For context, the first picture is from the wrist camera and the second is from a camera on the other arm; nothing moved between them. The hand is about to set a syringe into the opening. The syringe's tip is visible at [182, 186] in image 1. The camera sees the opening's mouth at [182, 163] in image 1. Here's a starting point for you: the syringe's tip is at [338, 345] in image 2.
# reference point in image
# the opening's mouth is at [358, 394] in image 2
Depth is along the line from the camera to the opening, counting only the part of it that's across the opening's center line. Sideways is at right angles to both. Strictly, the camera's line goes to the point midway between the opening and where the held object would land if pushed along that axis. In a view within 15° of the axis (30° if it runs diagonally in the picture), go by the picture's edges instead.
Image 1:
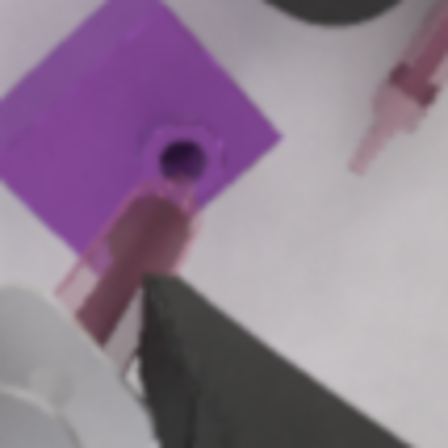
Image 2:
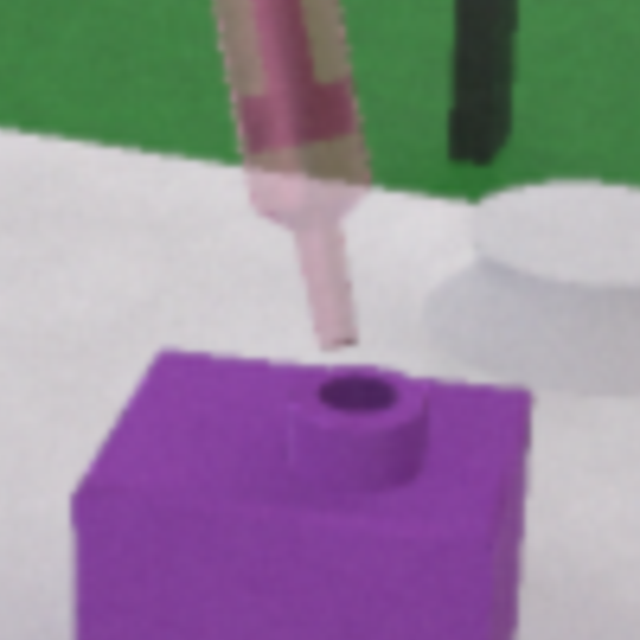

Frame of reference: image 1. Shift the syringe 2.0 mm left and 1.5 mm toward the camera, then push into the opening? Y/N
No. That move goes the wrong way. Swing the syringe's tail end 18.4° right and 11.0° away from the camera, pivoting on its leading end. Move the syringe 2.0 mm right and 1.5 mm toward the camera. Then slide it straight in.
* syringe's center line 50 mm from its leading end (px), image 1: [109, 300]
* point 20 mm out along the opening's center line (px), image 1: [202, 200]
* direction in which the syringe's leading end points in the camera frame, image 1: [0.35, -0.33, 0.88]
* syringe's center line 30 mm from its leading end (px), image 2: [291, 83]
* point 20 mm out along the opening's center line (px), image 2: [365, 233]
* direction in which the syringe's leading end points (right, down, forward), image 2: [0.18, 0.98, 0.10]
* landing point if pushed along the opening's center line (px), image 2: [337, 395]
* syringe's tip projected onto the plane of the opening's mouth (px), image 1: [176, 174]
